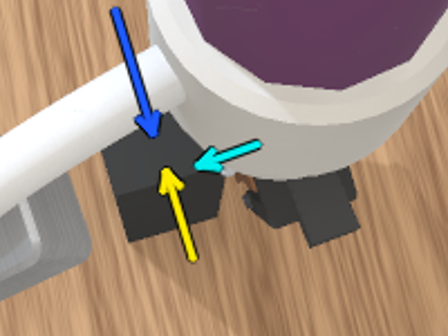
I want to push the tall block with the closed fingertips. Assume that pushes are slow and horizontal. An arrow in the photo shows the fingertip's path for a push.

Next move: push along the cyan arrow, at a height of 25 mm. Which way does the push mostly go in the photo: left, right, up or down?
left

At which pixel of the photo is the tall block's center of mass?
(160, 170)

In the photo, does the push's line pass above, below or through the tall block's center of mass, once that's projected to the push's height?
Through it

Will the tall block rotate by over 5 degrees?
No
